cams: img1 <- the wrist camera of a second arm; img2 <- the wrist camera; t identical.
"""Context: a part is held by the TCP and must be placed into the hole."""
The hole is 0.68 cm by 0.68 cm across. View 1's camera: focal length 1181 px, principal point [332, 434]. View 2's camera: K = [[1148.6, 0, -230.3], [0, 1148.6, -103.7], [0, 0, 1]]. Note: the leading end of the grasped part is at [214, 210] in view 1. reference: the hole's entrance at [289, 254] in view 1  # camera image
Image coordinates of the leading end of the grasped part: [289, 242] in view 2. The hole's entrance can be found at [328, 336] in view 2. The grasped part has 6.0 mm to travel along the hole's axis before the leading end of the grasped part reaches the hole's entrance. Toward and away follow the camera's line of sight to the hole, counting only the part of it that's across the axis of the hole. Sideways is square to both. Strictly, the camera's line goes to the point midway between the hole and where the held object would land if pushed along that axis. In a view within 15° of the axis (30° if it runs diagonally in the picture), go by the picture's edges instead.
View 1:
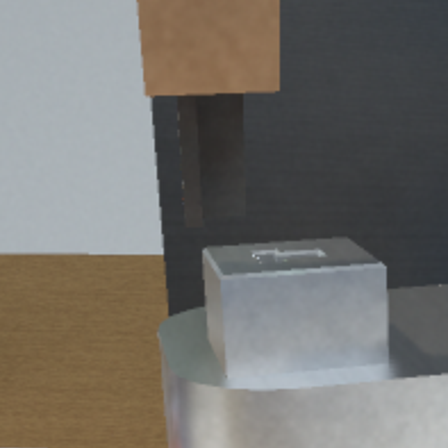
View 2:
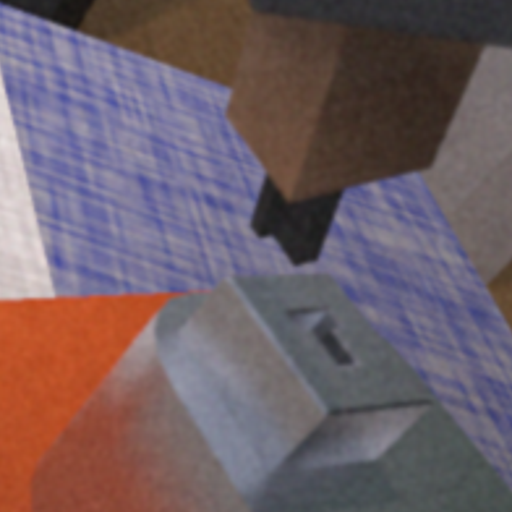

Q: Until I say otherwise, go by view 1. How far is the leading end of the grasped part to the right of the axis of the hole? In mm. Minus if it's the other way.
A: -7.8
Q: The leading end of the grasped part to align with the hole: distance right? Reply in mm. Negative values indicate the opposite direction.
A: 7.8
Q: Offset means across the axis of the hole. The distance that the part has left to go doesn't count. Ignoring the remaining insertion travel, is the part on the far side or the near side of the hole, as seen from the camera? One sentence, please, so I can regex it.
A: It is on the near side.
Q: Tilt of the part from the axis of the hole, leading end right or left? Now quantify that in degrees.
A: Left, 1.8°
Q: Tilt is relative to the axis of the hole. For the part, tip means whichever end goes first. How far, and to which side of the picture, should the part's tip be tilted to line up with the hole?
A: 1.8° to the right
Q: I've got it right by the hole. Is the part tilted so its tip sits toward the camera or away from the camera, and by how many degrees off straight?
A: Tip away from the camera, 23.8°
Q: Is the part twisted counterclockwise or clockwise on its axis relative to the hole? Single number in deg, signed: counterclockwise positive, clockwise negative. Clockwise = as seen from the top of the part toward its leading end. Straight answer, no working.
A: -4.4
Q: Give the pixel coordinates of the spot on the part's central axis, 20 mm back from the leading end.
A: [206, 26]
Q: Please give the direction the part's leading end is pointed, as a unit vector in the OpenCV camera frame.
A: [-0.03, 0.73, 0.68]
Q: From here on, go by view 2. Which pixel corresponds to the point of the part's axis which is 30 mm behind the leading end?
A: [355, 55]
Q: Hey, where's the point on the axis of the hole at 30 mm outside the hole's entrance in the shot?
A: [500, 150]
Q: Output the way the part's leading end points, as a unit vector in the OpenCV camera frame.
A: [0.05, 0.80, 0.60]
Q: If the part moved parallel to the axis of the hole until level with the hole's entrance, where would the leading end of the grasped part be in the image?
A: [260, 276]
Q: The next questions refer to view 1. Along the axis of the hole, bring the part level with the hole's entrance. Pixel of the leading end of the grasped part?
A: [218, 266]
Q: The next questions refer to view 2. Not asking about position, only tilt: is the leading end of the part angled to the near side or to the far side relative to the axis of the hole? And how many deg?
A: Far side, 21.2°
